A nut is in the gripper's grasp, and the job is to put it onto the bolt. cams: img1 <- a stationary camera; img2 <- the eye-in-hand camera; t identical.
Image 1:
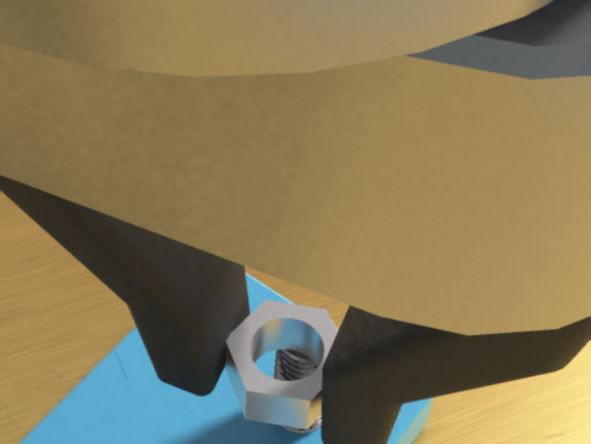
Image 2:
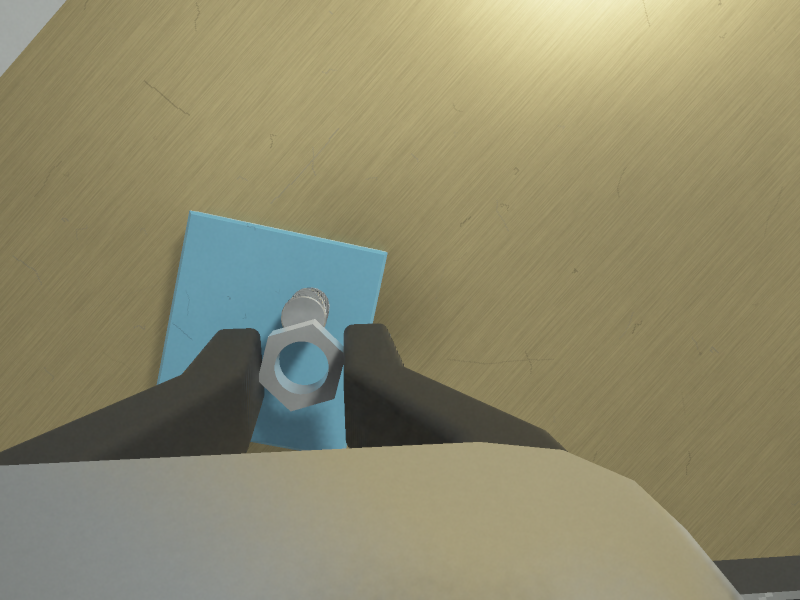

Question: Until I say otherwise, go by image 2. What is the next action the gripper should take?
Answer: Shift the nut 9.0 mm up in the image. Then guide it straight on.
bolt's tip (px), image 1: (308, 334)
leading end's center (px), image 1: (285, 379)
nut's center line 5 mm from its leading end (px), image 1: (286, 361)
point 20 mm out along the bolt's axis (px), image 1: (316, 258)
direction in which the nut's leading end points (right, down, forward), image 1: [-0.05, 0.62, 0.78]
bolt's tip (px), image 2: (303, 318)
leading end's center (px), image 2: (304, 360)
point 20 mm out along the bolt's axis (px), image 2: (296, 332)
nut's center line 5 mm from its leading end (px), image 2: (302, 364)
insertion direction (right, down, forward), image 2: [-0.07, -0.09, 0.99]
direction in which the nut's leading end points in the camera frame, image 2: [-0.07, -0.09, 0.99]
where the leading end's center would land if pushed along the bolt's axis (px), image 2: (304, 359)
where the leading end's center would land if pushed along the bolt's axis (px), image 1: (284, 380)
